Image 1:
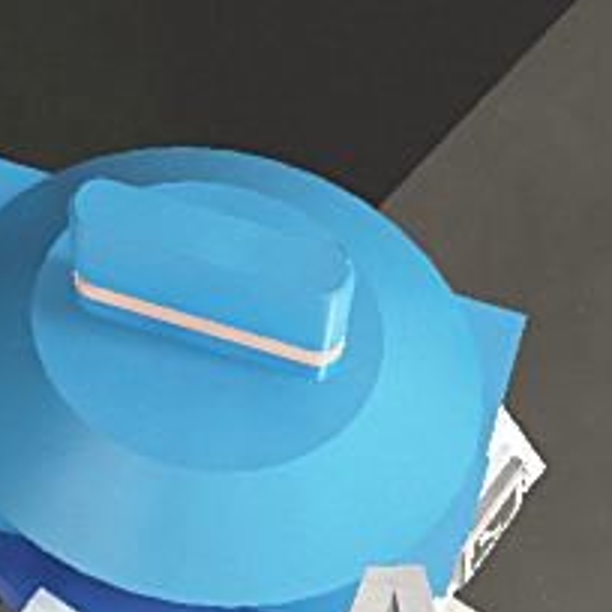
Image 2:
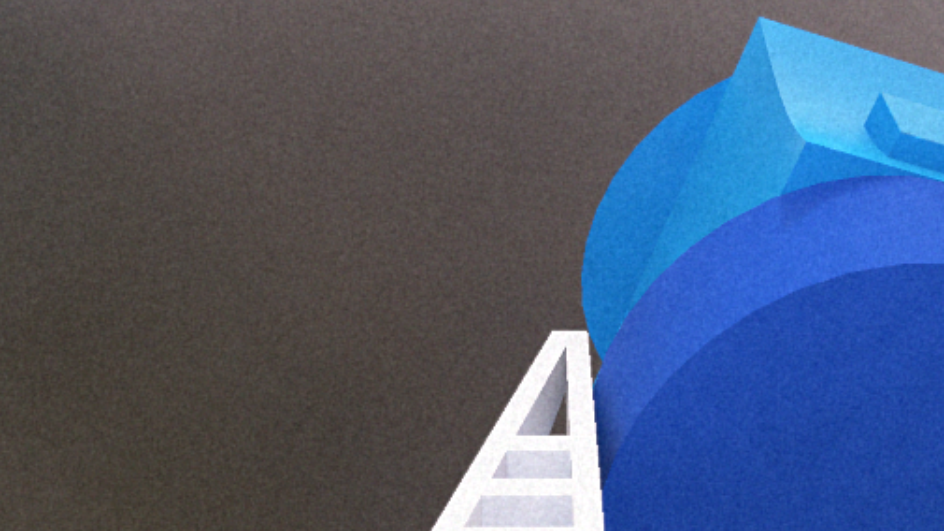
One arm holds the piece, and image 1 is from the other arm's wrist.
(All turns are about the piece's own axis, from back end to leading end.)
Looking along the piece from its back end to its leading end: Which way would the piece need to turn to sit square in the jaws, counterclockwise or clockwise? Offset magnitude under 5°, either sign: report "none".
Counterclockwise

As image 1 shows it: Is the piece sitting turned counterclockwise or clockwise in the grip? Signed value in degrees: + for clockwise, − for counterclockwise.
-19

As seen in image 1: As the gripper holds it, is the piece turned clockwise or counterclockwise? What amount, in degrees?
Counterclockwise, 19°
